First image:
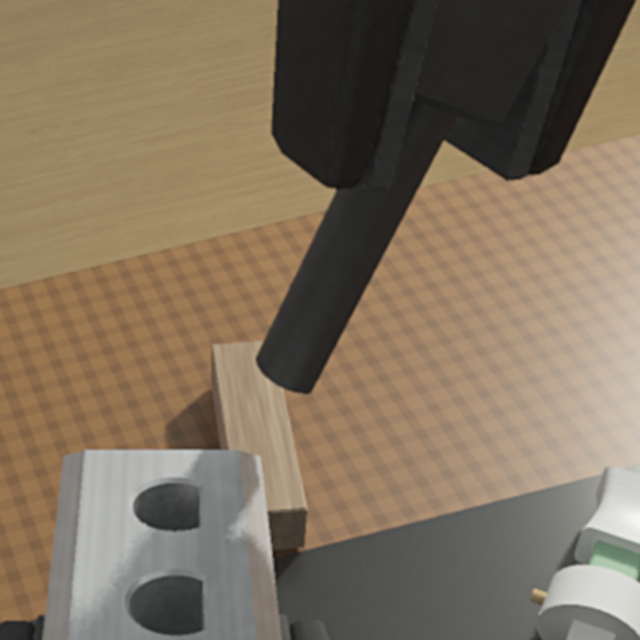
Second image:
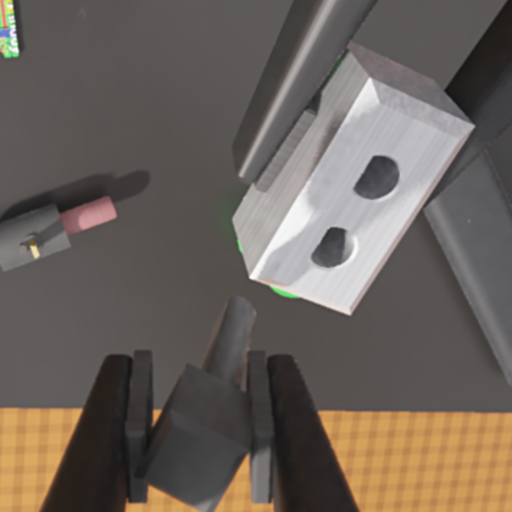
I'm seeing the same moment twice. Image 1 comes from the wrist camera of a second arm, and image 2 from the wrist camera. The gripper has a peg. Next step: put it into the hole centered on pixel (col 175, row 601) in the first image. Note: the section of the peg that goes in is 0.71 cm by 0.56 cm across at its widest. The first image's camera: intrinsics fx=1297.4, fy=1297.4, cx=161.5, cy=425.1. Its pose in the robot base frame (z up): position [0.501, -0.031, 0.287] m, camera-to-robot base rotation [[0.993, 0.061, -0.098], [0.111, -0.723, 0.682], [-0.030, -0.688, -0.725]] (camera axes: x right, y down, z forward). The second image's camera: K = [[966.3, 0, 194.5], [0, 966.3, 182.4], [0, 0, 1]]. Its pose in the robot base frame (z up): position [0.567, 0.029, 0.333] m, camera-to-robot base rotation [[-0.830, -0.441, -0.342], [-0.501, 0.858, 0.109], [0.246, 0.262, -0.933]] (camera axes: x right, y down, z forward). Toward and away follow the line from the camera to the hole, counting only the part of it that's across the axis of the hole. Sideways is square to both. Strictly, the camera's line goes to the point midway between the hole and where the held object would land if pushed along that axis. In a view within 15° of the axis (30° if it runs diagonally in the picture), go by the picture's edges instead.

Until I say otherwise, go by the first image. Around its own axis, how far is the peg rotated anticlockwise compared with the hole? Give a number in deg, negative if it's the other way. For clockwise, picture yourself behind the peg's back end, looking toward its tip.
1
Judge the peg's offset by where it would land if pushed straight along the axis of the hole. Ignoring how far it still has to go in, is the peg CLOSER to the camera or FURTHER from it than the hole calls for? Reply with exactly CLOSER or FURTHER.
FURTHER
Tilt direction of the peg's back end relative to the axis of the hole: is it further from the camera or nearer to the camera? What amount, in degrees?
4 degrees nearer
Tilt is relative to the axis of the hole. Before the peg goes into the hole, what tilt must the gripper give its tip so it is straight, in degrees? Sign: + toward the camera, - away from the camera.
+4°
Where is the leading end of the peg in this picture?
[289, 370]
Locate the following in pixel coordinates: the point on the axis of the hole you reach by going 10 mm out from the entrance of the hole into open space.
[176, 502]
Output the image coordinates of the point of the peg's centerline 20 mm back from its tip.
[376, 198]
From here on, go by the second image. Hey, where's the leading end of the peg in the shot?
[233, 316]
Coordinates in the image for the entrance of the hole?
[376, 179]
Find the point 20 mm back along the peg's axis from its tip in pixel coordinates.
[217, 371]
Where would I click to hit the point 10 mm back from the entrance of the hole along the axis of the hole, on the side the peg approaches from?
[395, 210]
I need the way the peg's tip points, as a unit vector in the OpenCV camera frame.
[0.15, -0.25, 0.96]
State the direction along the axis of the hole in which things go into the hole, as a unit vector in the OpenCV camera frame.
[-0.12, -0.46, 0.88]
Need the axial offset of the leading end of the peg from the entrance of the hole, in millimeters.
5.6
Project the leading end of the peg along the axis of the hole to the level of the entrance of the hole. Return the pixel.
[228, 296]
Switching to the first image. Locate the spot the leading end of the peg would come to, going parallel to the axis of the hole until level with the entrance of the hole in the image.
[286, 419]
